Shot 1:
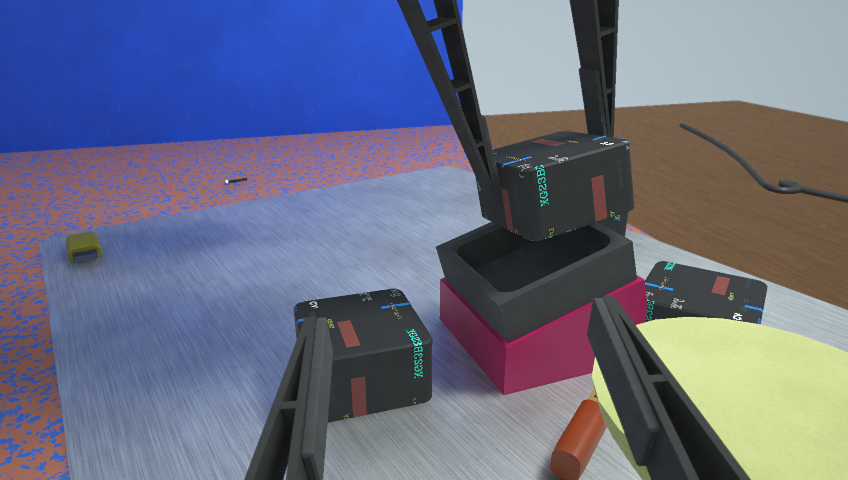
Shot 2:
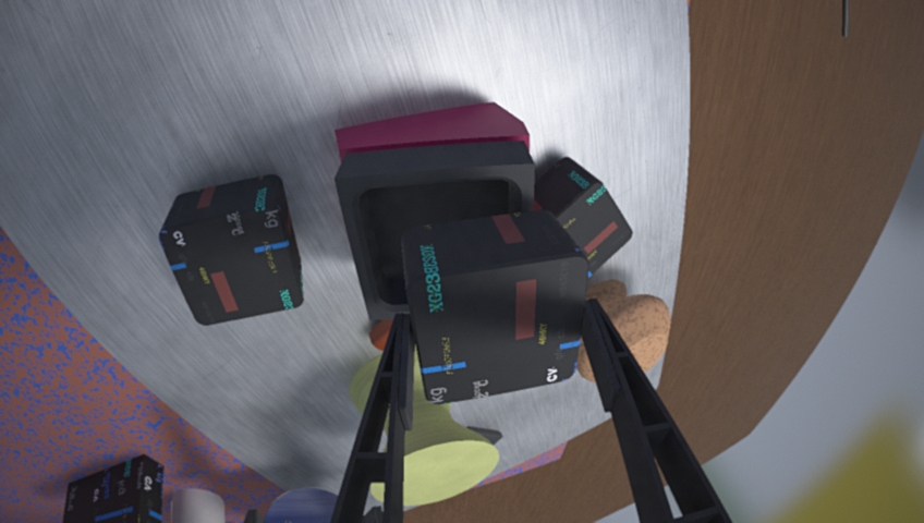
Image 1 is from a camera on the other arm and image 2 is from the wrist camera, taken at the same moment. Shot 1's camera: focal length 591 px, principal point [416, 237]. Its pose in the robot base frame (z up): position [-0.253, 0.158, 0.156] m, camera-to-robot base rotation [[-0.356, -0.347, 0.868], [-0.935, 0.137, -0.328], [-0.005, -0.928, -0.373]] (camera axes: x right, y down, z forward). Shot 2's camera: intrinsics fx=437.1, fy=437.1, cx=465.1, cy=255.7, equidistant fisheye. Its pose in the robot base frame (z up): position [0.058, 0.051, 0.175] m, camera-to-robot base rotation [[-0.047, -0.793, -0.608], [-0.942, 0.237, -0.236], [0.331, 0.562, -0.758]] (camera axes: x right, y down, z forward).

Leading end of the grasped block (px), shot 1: [554, 213]
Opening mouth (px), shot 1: [526, 244]
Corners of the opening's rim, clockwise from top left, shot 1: [450, 246], [544, 204], [611, 241], [504, 293]
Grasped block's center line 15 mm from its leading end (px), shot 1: [550, 181]
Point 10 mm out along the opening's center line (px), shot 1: [522, 225]
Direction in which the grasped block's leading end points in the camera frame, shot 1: [0.19, 0.93, 0.32]
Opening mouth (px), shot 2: [441, 251]
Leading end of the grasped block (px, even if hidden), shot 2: [482, 282]
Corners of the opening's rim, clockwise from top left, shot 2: [354, 192], [516, 180], [513, 300], [380, 309]
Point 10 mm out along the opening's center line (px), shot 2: [441, 269]
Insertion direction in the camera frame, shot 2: [-0.05, -0.61, 0.79]
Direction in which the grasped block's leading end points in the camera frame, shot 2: [-0.17, -0.50, 0.85]
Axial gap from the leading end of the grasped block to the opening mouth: 12.2 mm
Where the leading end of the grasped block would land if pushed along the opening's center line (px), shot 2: [479, 261]
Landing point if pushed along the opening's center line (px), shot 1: [558, 236]

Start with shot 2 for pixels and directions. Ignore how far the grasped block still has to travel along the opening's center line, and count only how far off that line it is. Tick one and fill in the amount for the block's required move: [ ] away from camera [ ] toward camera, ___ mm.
Toward camera, 5.7 mm

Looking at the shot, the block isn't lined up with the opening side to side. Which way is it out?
Right

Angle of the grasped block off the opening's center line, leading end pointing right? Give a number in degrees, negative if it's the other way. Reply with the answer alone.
-7

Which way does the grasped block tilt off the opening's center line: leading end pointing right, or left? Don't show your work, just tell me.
Left

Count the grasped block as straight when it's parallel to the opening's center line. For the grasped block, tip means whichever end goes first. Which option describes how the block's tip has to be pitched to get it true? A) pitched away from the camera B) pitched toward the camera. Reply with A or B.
B

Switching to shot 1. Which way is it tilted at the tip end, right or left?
left

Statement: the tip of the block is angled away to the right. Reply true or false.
false
